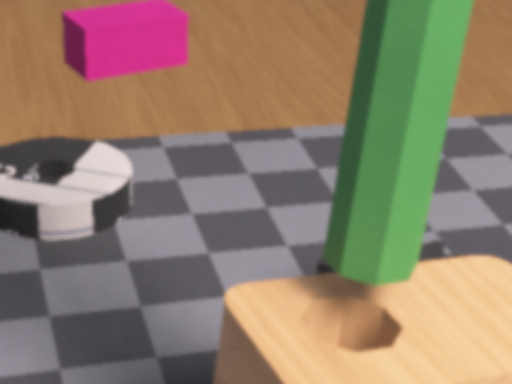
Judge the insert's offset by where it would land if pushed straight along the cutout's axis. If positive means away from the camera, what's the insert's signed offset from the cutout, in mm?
+8.7 mm

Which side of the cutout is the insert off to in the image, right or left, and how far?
Right, 1.1 mm

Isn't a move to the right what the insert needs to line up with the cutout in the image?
No
